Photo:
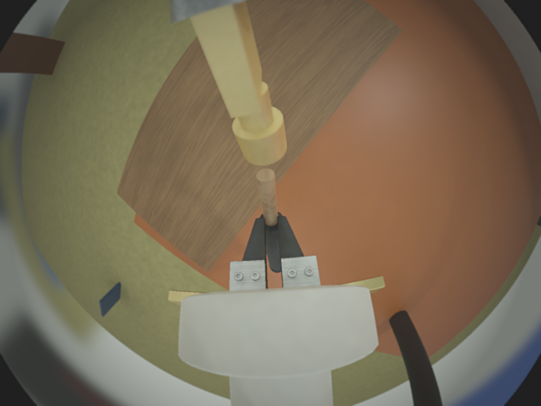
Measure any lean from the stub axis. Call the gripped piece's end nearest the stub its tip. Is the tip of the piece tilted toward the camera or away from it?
away

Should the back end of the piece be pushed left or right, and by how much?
Right, 6°

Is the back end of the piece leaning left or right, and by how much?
Left, 6°

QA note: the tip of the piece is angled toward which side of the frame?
Right

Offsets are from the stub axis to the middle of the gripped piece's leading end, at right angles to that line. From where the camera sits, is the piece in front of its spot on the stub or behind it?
in front

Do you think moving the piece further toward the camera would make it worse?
Yes

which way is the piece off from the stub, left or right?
right
